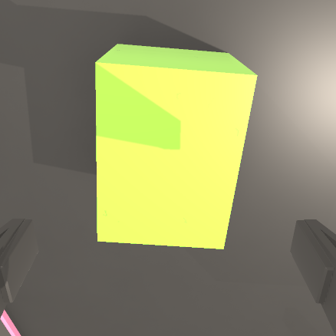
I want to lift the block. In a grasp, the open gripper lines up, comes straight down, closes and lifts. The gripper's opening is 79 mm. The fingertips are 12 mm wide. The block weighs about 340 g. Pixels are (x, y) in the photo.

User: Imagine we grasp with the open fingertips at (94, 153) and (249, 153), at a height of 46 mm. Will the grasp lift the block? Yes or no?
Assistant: Yes
